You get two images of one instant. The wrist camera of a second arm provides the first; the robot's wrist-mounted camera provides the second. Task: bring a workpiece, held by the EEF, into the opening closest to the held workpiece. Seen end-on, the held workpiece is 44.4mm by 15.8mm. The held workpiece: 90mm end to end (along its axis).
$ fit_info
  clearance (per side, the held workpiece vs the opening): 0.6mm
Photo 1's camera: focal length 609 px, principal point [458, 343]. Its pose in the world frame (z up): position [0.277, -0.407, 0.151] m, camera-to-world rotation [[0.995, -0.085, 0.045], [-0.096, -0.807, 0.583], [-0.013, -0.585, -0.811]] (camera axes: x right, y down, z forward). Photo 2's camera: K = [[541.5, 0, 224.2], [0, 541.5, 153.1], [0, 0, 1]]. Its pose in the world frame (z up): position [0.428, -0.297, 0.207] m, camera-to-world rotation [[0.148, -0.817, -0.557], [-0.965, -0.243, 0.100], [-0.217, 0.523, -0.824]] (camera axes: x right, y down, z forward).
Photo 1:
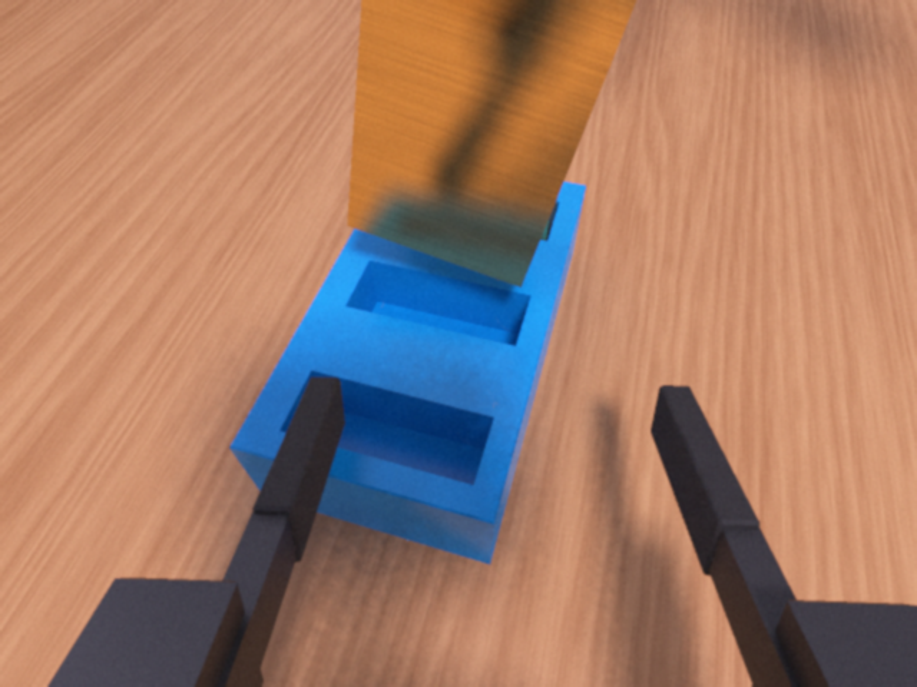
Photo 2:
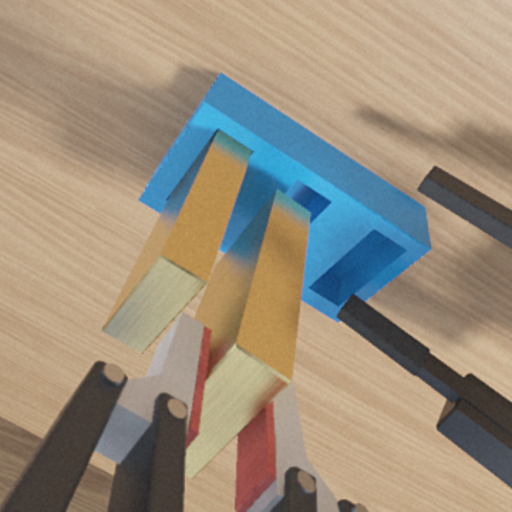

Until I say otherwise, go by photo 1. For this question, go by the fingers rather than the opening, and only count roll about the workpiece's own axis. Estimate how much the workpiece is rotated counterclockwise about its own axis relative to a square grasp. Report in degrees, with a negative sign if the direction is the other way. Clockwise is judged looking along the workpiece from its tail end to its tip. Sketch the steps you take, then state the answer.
Across its tip, its midline runs from [361, 209] to [525, 267]
Square in the fingers, that would run from [361, 209] to [525, 266]
So it's rolled about 0°
So: 0
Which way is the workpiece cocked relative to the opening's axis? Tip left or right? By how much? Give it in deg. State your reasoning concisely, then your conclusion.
Tip at [443, 237]
50 mm back along its center line: [489, 38]
If it were straight, that would be at [433, 38]
The difference has a component of 55.8 px right
At about 5.46 px/mm, that's 55.8 / 5.46 = 10.2 mm
Its tail end leans asin(10.2 / 50) = 12° that way, so its tip points left
So: Left, 12°
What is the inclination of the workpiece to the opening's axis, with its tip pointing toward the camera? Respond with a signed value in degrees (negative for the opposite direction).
1
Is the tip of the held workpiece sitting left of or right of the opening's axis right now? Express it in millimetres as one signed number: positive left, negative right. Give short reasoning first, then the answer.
Tip at [443, 237], opening at [438, 300]
Gap along the axis ≈ 15.3 mm
Pushed straight in, it lands at [445, 279]
Its miss has a component of 7.7 px right
Scale that way ≈ 3.77 px/mm
Offset = 7.7 / 3.77 = 2.0 mm
So: -2.0
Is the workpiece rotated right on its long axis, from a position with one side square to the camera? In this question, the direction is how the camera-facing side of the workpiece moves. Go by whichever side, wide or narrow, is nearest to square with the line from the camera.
No
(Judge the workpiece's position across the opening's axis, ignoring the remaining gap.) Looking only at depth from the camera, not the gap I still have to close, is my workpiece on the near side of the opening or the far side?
It's on the far side.
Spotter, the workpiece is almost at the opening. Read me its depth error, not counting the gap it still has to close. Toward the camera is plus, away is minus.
-7.4 mm
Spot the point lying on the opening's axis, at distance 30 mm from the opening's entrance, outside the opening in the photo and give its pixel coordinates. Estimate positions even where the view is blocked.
[433, 214]
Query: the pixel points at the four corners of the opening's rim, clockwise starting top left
[369, 260], [531, 295], [515, 346], [345, 306]
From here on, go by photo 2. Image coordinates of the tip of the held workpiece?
[261, 239]
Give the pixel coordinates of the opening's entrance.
[282, 224]
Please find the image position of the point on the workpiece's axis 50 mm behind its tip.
[239, 317]
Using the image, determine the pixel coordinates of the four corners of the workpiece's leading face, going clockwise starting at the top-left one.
[277, 190], [308, 212], [245, 285], [216, 265]
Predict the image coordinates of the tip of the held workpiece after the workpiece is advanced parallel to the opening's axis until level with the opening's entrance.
[267, 215]
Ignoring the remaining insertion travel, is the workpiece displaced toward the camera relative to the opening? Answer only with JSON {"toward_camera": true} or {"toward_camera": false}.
{"toward_camera": true}
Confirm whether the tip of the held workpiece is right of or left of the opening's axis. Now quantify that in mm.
Left, 7.3 mm
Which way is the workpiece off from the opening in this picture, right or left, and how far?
Left, 7.3 mm
